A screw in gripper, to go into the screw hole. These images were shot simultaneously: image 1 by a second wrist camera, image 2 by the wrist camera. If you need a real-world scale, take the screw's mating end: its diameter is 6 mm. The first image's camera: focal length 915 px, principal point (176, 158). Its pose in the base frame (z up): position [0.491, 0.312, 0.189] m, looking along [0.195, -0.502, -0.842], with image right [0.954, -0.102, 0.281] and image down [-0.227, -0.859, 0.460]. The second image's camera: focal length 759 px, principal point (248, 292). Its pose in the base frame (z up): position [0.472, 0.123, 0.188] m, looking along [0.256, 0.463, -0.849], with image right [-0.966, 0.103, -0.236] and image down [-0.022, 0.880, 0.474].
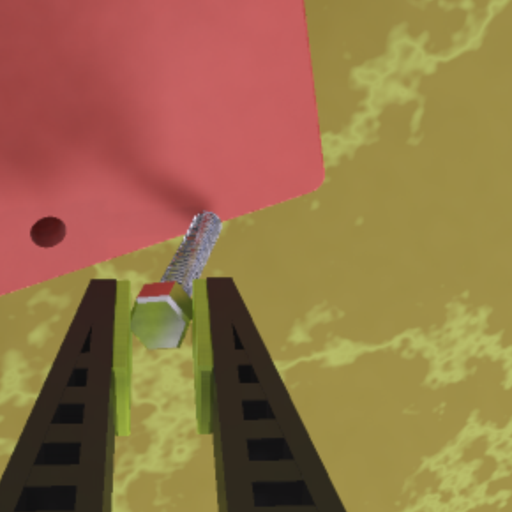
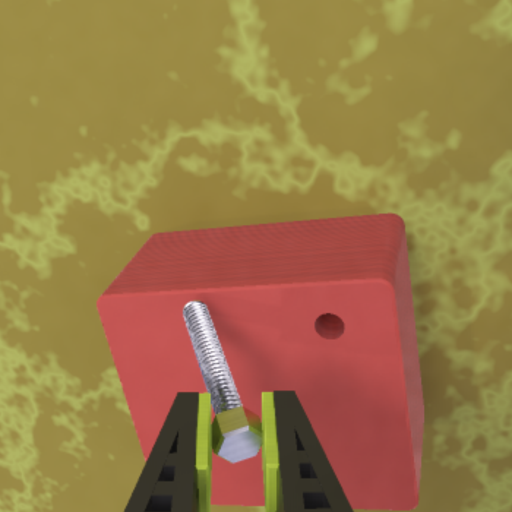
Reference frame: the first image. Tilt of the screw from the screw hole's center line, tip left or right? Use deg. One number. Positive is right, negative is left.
23.6
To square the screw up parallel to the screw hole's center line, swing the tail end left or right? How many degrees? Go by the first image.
Right, 23.6 deg
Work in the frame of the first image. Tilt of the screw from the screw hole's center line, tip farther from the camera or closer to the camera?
Farther
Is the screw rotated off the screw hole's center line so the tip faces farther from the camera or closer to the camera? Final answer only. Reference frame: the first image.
Farther
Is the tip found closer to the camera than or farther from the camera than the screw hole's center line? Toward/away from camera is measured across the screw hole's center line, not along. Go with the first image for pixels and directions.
Farther
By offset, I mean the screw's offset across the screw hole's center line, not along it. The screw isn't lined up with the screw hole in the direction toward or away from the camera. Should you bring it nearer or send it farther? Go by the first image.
Nearer
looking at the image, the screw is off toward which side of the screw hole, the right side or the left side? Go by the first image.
the right side
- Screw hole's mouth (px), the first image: (48, 232)
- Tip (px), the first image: (207, 223)
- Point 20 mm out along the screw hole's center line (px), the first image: (66, 292)
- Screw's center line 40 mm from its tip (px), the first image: (160, 317)
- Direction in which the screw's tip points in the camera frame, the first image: [0.22, -0.31, 0.92]
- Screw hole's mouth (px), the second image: (329, 326)
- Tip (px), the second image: (194, 309)
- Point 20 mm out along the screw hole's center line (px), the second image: (315, 375)
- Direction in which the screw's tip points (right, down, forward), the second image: [-0.27, -0.61, 0.75]
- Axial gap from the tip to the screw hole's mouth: 3 mm
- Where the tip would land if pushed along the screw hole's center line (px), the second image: (198, 303)
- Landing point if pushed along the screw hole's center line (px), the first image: (203, 216)
